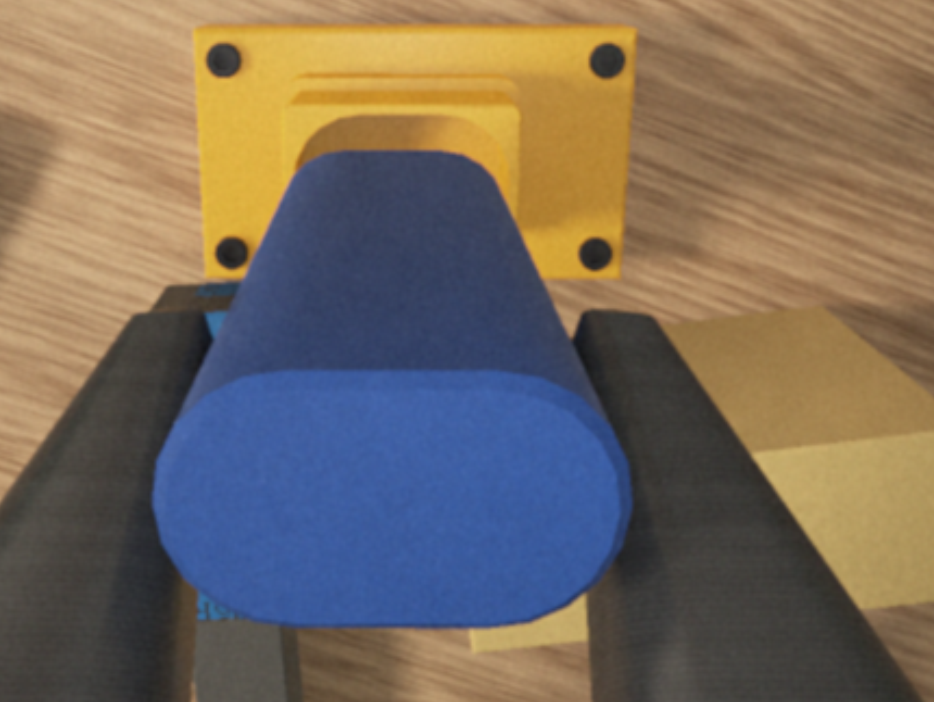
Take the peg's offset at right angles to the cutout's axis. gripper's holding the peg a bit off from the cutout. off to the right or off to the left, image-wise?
to the left
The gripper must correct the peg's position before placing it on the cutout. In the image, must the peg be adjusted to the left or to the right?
To the right
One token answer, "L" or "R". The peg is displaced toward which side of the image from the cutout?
L
